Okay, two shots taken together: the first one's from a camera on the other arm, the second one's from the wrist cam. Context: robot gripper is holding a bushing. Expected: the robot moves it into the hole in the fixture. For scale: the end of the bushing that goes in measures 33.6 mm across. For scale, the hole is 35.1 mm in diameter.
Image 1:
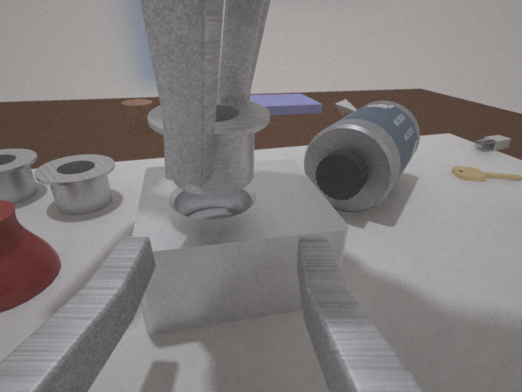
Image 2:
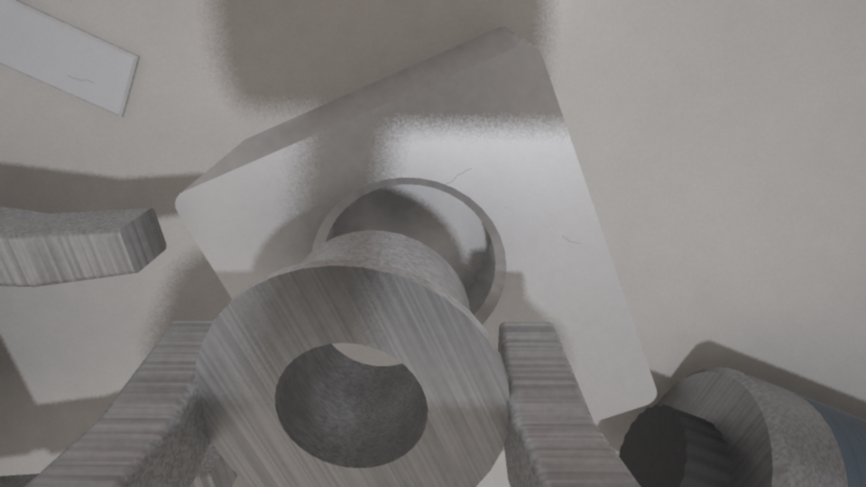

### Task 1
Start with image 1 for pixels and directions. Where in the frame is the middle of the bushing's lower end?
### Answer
(213, 174)
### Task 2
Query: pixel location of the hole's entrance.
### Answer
(213, 196)
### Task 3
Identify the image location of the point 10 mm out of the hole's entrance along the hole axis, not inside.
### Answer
(212, 176)
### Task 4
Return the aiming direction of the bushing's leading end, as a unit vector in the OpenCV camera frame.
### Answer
[-0.02, 0.85, 0.52]
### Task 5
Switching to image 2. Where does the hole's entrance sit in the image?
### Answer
(408, 271)
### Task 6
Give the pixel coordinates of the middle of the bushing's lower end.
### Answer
(377, 315)
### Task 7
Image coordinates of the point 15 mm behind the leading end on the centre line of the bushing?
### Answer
(364, 363)
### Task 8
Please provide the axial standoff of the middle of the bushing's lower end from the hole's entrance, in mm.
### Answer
13.4 mm
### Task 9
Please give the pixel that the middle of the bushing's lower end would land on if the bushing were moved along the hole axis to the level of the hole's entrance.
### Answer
(384, 282)
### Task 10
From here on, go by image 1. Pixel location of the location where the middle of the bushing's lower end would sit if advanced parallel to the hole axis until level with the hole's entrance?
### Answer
(215, 202)
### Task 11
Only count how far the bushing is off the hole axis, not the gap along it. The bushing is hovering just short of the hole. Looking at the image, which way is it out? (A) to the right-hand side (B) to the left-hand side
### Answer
A
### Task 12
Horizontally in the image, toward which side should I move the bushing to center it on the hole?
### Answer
The left.
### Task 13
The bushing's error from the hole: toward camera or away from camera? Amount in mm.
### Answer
Toward camera, 5.6 mm.
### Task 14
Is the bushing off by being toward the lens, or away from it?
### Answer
Toward the lens, 5.6 mm.
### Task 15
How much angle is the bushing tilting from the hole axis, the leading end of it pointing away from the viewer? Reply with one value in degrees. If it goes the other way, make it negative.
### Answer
3
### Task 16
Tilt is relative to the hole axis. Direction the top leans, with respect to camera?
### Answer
Toward the camera.
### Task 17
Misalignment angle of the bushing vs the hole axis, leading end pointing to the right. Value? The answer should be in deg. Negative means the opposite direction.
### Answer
1
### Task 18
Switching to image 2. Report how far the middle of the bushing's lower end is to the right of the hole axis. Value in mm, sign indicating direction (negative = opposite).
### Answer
-4.6
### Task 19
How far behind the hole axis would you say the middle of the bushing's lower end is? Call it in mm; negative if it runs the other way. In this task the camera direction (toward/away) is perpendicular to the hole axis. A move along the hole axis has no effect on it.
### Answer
3.2
